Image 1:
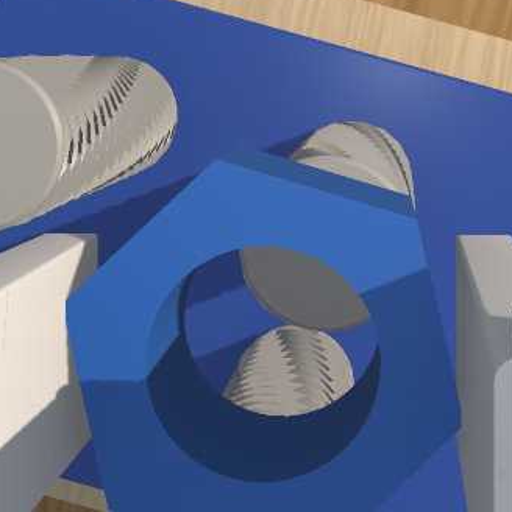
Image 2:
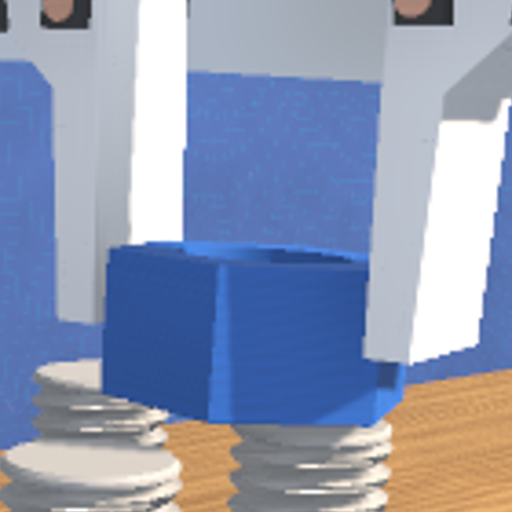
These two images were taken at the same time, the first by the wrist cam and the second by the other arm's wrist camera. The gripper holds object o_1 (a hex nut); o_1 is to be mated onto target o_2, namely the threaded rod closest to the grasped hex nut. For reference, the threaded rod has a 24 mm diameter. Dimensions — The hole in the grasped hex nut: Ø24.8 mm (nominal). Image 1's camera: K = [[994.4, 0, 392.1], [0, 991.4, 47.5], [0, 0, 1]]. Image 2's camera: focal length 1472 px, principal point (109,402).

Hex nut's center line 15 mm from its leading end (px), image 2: (261,293)
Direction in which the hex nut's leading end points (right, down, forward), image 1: [-0.01, 0.03, 1.00]

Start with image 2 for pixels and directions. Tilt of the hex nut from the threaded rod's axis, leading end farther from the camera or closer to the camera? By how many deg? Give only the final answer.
1° closer
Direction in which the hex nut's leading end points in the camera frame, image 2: [-0.06, 0.98, 0.18]
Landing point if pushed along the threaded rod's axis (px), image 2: (252,424)
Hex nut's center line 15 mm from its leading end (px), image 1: (269,349)
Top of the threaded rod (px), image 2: (312,420)
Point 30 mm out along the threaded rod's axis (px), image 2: (324,213)

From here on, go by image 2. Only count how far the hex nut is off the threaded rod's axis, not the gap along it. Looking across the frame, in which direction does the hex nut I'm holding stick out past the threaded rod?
To the left.

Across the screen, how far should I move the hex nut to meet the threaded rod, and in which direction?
8.5 mm to the right
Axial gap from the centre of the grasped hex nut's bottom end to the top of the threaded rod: 3.9 mm
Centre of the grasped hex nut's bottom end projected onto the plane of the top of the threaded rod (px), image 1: (286,309)

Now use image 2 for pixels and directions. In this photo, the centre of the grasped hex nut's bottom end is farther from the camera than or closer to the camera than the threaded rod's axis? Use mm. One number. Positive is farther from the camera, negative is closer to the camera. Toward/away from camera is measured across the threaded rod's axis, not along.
-5.1

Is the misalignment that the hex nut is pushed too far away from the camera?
No
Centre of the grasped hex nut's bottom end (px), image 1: (282,316)
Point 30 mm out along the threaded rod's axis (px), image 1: (304,302)
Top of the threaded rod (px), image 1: (326,244)

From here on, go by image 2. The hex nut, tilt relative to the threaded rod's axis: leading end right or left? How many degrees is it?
1° left

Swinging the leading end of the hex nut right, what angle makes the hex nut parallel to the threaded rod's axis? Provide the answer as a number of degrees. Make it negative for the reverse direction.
1
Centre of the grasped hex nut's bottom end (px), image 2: (253,398)
